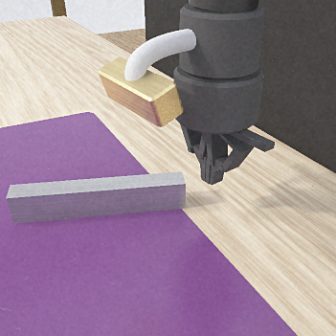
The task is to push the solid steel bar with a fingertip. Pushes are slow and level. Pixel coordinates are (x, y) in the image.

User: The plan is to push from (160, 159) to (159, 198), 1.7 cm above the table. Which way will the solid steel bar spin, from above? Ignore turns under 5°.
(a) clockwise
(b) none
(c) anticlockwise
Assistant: a
